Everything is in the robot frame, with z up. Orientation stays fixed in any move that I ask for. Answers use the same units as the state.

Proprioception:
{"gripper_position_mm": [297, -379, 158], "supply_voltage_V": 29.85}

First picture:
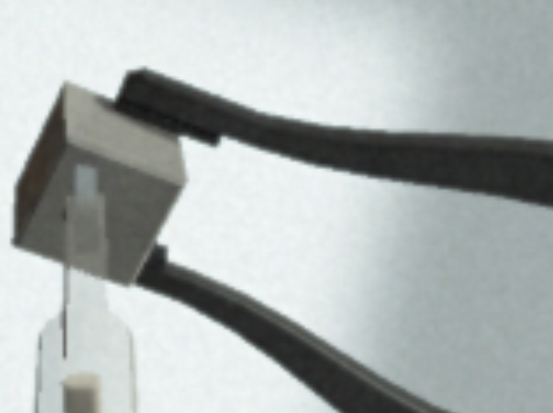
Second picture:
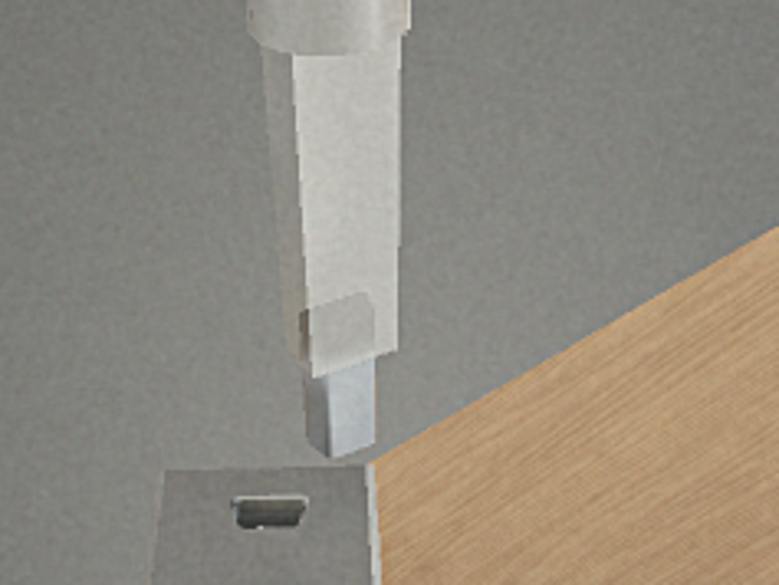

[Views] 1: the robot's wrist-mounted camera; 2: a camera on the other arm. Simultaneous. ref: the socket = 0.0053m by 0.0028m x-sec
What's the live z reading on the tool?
158

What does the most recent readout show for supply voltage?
29.85 V

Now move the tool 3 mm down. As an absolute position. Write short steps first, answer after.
Now at [297, -379, 158]
Move by [0, 0, -3]
x: 297 + 0 = 297
y: -379 + 0 = -379
z: 158 - 3 = 155
Final answer: [297, -379, 155]
